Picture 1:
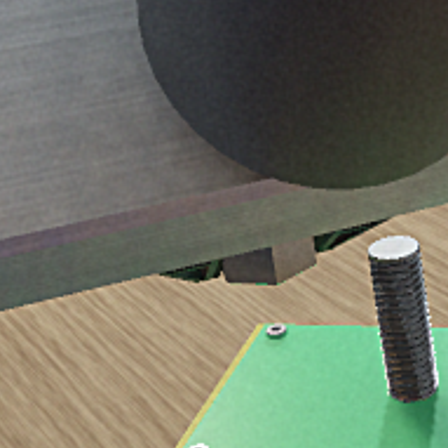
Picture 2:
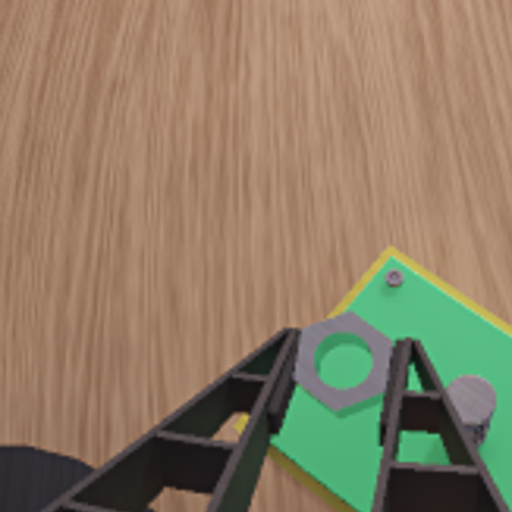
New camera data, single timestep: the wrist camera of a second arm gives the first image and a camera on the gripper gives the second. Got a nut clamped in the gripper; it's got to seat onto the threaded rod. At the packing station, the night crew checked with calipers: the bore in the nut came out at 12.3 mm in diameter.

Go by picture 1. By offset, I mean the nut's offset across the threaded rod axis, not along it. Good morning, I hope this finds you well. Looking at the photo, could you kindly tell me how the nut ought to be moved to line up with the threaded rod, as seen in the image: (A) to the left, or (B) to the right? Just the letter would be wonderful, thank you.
B
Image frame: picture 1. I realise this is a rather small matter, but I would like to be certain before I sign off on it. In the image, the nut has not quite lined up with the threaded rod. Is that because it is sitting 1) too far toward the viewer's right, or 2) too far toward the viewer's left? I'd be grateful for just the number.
2
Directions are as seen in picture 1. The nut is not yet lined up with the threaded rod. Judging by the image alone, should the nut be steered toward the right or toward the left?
Toward the right
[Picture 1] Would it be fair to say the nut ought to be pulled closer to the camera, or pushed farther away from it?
pushed
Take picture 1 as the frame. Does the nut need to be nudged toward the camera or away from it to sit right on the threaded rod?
Away from it
